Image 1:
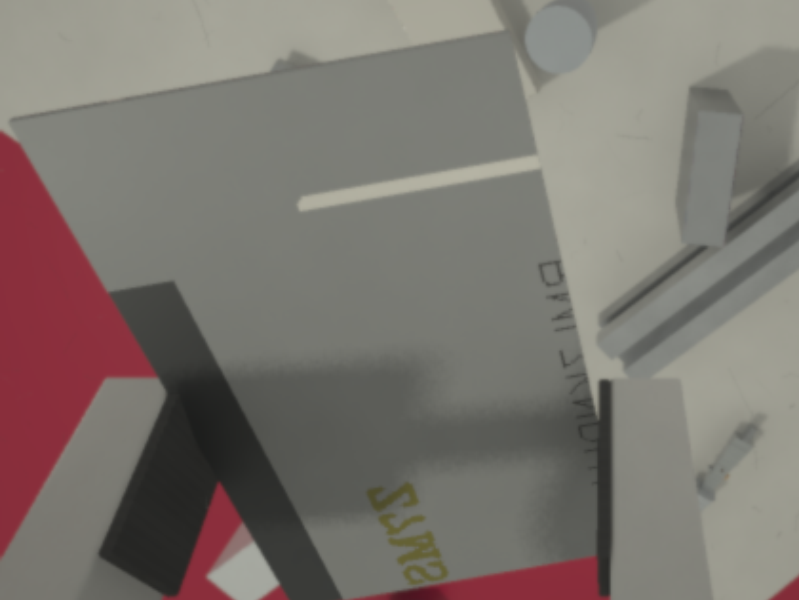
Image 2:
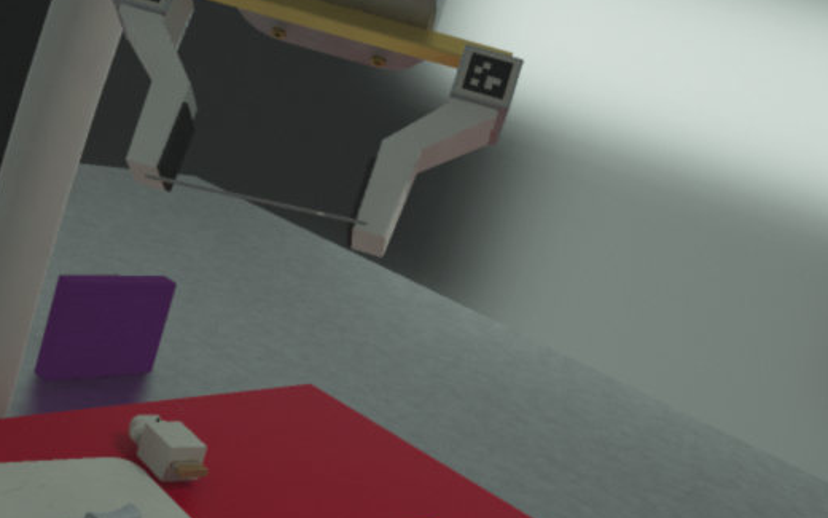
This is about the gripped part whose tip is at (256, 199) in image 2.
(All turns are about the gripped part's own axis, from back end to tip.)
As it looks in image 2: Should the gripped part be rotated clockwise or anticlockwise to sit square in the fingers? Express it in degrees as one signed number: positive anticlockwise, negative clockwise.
-4.6
